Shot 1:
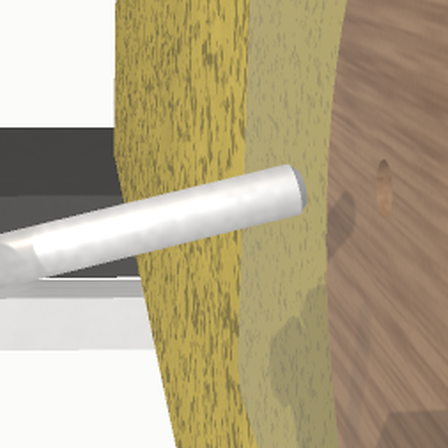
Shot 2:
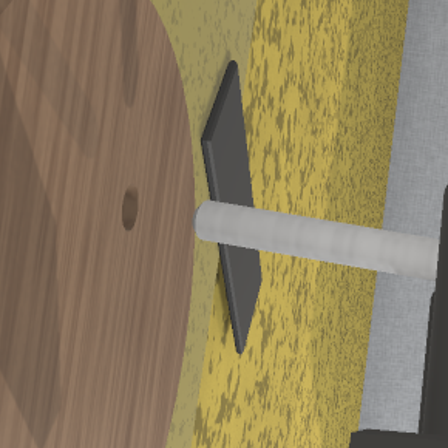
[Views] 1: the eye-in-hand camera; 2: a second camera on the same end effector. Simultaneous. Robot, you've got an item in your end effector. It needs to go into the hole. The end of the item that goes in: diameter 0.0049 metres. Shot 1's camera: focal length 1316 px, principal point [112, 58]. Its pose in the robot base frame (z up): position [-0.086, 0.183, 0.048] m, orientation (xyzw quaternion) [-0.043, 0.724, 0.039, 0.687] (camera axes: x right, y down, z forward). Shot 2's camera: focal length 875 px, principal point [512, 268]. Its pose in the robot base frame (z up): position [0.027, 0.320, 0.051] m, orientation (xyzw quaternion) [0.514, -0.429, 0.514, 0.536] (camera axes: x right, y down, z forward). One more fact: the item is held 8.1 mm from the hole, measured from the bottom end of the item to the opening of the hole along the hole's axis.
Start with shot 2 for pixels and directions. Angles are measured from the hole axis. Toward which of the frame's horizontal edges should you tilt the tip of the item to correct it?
Toward the bottom edge
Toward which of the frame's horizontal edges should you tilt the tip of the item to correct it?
Toward the bottom edge
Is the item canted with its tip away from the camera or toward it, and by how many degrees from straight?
Tip away from the camera, 13°
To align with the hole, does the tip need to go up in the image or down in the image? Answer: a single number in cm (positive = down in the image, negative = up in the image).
-0.04
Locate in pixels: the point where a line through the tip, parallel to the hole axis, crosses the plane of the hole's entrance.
[130, 211]
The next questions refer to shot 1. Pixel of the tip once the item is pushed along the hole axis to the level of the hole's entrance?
[385, 186]
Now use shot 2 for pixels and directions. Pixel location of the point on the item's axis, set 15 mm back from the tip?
[315, 239]
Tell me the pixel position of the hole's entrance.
[130, 207]
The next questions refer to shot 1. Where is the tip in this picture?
[301, 187]
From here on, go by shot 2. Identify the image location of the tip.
[199, 218]
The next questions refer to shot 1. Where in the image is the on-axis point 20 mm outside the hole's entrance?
[177, 190]
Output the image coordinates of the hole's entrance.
[384, 189]
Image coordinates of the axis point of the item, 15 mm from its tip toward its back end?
[150, 224]
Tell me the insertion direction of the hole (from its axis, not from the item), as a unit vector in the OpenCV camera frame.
[1.00, 0.00, 0.05]
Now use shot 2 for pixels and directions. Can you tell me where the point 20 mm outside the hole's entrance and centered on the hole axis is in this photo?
[297, 226]
